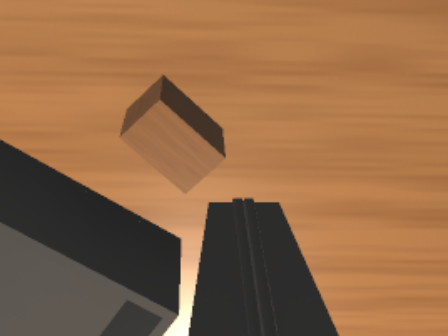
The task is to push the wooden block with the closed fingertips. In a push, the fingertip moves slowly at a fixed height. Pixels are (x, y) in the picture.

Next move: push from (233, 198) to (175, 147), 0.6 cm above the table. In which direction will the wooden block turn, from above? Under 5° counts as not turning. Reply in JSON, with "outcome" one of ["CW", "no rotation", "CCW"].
{"outcome": "CW"}
